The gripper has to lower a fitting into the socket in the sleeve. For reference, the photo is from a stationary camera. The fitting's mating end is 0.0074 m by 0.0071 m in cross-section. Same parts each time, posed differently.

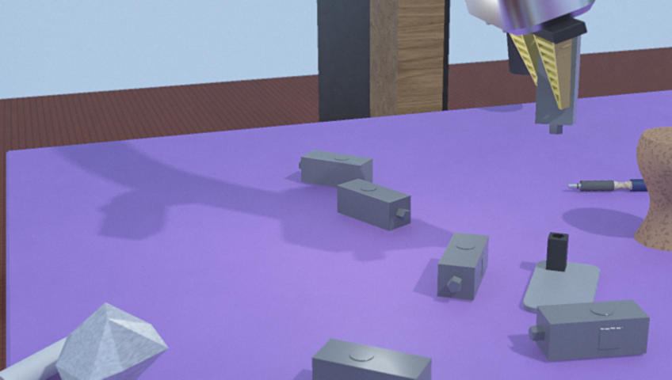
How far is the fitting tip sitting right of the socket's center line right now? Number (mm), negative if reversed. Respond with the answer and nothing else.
-5
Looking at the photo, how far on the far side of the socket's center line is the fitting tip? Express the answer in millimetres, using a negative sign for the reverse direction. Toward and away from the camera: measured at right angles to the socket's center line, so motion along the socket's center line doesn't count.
0
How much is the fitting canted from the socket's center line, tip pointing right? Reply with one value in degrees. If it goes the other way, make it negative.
0

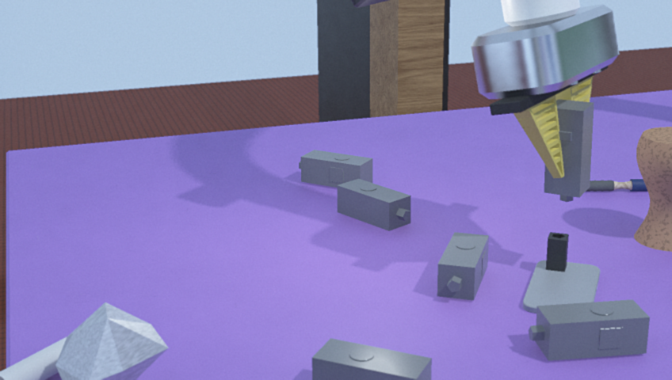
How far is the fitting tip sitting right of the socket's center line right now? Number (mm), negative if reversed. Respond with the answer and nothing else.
+3
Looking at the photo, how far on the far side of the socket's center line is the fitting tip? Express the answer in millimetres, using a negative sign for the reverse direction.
-1
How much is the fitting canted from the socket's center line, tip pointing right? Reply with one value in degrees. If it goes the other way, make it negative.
+1

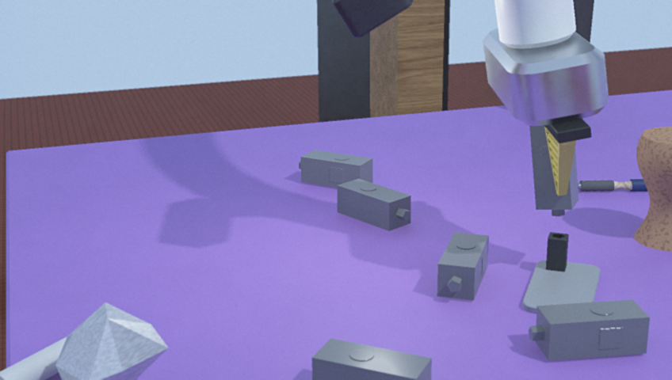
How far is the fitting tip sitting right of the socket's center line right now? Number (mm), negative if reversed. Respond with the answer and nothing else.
-1
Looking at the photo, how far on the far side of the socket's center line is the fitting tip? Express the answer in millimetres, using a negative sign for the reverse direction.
+2
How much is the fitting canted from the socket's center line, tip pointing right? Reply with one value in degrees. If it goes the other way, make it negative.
+7

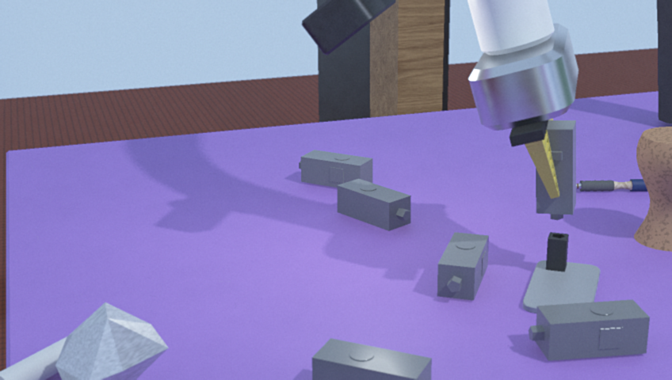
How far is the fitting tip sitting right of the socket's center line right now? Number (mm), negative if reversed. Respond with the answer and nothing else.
-2
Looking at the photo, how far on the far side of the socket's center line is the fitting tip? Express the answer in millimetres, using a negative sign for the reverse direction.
0
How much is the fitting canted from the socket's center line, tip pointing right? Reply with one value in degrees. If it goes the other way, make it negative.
+4

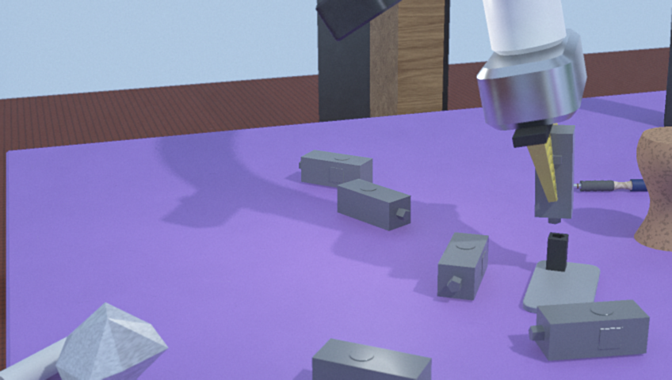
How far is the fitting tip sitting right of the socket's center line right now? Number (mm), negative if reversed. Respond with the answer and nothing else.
-3
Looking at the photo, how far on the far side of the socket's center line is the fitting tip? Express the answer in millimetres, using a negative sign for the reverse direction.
+2
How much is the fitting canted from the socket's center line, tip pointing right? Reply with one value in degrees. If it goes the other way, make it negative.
+2
